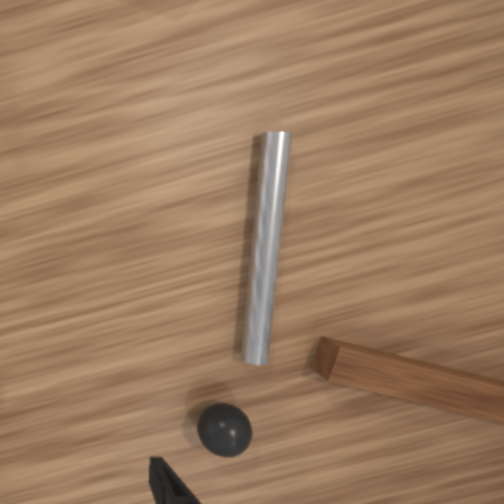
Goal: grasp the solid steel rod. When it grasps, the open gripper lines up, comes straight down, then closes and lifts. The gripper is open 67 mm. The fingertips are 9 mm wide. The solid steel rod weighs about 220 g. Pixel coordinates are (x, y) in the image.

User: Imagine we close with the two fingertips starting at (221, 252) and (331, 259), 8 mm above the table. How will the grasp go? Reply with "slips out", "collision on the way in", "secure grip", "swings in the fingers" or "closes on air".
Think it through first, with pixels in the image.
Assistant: Way in: clear.
The fingers overlap it by 8 mm from their tips.
Width at the pads: 15 mm
Once gripped, the pads press on it head-on.
Weight: about 220 g
Center of mass: (265, 250), 3 mm horizontally from the middle of where it's gripped
The pads can hold that.
Answer: secure grip
